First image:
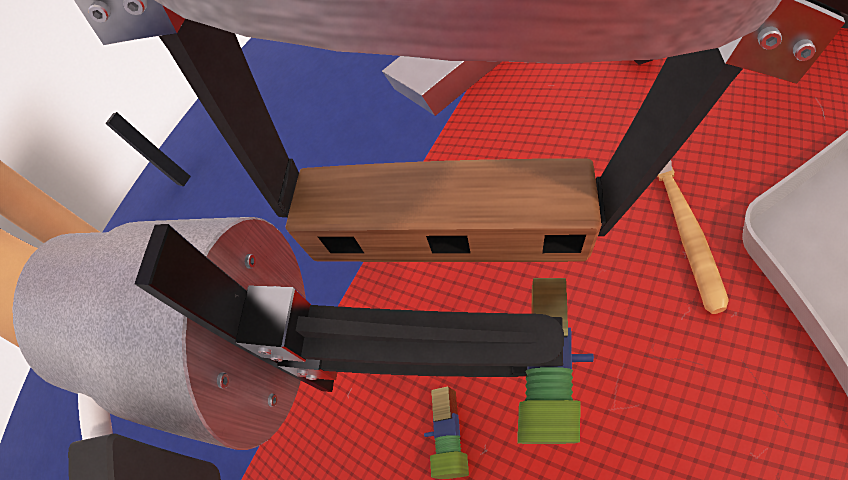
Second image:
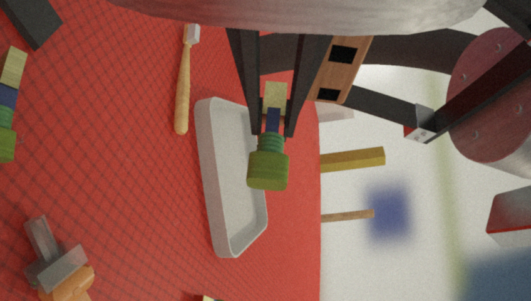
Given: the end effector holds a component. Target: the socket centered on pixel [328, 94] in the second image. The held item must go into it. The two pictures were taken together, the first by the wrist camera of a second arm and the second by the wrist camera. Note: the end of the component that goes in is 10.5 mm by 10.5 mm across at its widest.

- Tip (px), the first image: [548, 283]
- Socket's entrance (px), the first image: [563, 244]
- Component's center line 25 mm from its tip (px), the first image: [549, 360]
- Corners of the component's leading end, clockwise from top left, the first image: [533, 277], [565, 277], [561, 289], [532, 289]
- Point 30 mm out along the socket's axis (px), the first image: [567, 354]
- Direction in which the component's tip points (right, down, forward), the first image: [0.08, -0.89, 0.45]
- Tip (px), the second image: [276, 87]
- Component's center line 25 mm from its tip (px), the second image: [271, 132]
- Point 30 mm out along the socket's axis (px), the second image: [328, 148]
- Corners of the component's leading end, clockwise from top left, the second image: [266, 80], [286, 82], [285, 94], [266, 92]
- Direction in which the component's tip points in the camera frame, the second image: [0.10, -0.92, 0.38]
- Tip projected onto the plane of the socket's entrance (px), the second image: [276, 86]
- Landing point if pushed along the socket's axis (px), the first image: [548, 281]
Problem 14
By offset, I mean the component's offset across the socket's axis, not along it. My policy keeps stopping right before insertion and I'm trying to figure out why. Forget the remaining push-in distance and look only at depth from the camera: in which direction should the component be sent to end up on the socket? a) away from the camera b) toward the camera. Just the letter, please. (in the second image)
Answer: a
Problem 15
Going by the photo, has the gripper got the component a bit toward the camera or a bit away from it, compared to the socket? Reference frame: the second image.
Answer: A bit toward the camera, 4.8 mm.
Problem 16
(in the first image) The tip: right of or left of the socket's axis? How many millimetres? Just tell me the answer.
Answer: 5.1 mm left
